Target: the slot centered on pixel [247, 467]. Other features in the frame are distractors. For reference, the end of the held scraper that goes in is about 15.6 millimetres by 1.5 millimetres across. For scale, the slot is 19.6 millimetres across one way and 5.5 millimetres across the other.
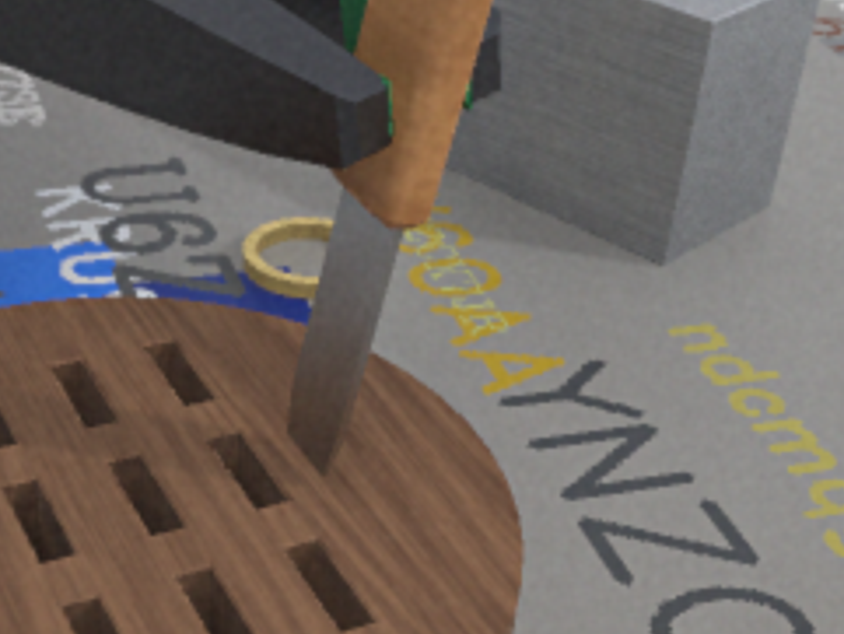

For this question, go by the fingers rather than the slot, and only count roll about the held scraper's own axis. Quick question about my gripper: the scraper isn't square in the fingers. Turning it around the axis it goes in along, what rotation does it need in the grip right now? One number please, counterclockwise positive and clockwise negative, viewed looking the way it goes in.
11°

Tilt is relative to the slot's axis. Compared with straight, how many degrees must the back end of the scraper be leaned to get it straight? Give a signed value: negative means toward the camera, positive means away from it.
-5°

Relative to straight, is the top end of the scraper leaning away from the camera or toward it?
It leans 5 degrees away from the camera.

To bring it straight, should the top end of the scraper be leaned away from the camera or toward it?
Lean it 5 degrees toward the camera.

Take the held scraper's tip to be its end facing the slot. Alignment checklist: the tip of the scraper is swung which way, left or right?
left

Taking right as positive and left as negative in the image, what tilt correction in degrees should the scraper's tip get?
10°

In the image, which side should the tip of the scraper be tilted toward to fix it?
Right

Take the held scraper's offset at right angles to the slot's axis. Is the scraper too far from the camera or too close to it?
Too far from the camera, by 1.4 mm.

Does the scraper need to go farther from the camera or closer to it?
Closer to the camera, by 1.4 mm.

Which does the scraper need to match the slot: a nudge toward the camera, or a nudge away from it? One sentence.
It needs a nudge toward the camera.

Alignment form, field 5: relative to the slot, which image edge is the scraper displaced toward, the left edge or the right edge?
Right edge

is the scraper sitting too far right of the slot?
yes
